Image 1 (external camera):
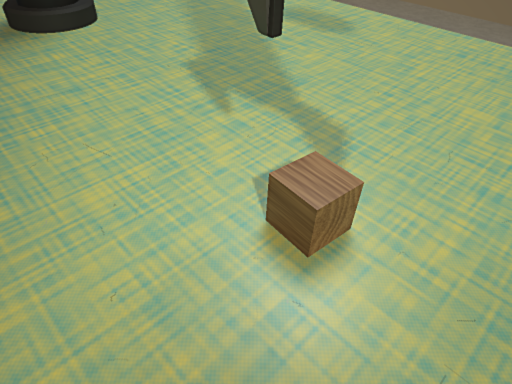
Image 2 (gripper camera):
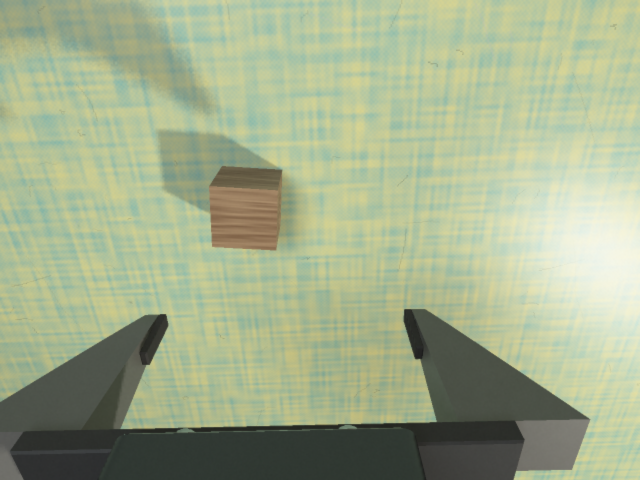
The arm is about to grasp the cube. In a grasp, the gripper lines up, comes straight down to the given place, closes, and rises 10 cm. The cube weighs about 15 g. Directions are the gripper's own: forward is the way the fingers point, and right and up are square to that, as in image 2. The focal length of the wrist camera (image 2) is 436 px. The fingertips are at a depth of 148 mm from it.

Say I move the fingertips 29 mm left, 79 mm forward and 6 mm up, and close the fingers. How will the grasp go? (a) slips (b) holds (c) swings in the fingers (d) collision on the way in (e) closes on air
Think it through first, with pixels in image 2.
Open fingertips: [156, 214] and [317, 210]
Their height above the table: 8 mm
Way in: clear.
The fingers overlap it by 22 mm from their tips.
Width at the pads: 30 mm
Once gripped, the pads press on it about 5° from head-on.
Weight: about 15 g
Center of mass: [248, 207], 6 mm horizontally from the middle of where it's gripped
The pads can hold that.
Answer: b

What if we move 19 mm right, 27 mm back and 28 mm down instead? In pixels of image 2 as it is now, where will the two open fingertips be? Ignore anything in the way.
[219, 442] and [474, 436]

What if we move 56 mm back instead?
[93, 470] and [448, 463]

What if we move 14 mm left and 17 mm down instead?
[136, 359] and [360, 354]

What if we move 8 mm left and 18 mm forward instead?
[161, 290] and [374, 286]
